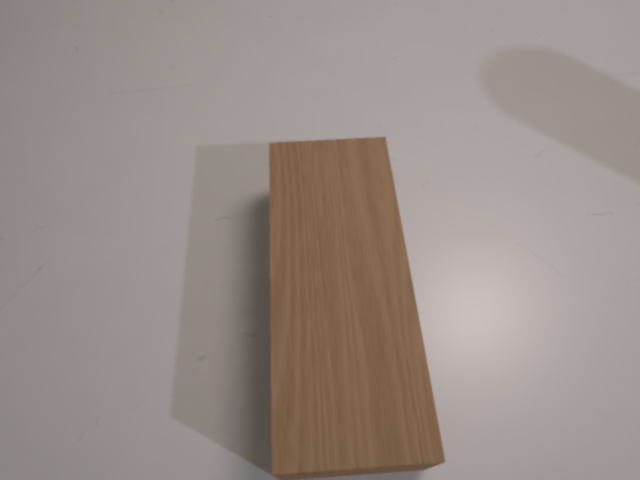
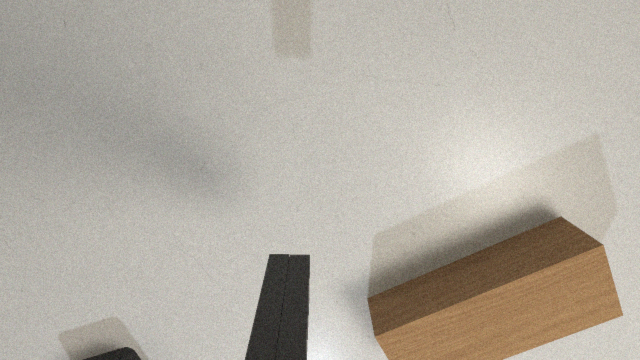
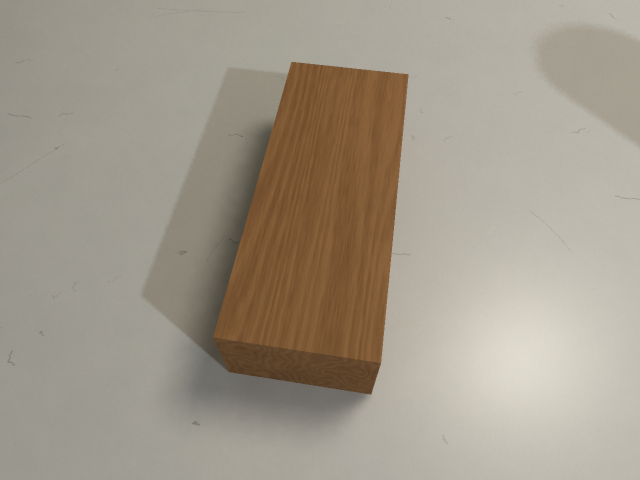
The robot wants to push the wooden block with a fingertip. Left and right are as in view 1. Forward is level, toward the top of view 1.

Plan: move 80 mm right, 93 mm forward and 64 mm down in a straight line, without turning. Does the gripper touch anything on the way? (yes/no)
yes
